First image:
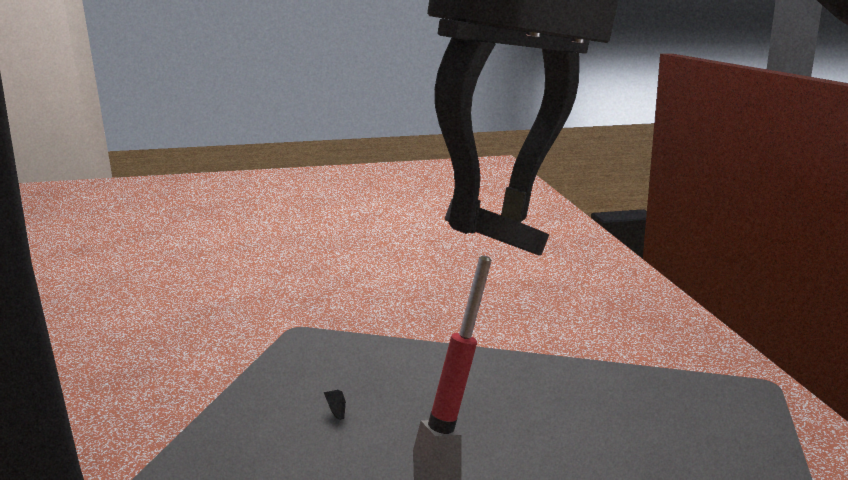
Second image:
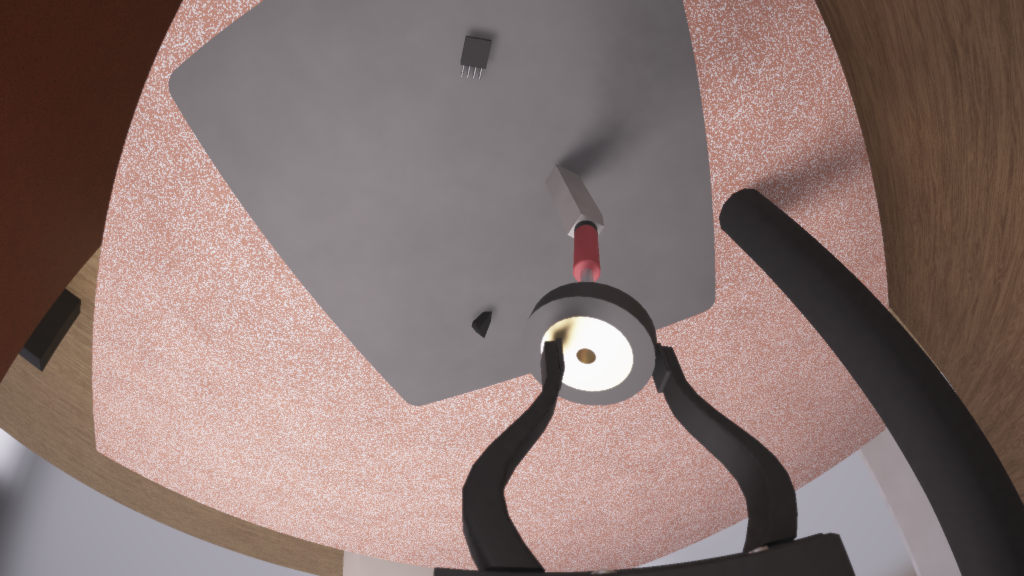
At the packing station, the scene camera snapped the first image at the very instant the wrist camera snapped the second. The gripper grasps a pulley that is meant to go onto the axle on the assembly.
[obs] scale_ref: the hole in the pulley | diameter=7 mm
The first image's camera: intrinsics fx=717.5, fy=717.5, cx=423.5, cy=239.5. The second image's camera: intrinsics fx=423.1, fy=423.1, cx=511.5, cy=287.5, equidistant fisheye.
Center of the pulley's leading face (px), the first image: [492, 238]
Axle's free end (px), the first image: [486, 256]
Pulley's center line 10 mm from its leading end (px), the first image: [500, 217]
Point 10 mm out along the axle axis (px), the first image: [491, 235]
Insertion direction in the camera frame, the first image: [-0.23, 0.95, 0.19]
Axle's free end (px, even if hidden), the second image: [587, 325]
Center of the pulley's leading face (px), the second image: [591, 338]
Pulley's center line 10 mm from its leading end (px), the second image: [586, 355]
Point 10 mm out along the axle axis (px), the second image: [587, 342]
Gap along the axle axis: 9.2 mm
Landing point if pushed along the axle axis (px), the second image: [591, 322]
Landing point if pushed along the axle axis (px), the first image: [486, 257]
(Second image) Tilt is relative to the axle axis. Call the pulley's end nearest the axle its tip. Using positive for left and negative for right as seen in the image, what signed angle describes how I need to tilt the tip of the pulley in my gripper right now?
11°
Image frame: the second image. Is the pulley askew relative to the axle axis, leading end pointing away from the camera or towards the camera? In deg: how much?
Away, 2°
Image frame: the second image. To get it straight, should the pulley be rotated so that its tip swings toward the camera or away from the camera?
Toward the camera
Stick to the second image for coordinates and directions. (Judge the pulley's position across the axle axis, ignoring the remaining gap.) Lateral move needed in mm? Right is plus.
-1.5 mm
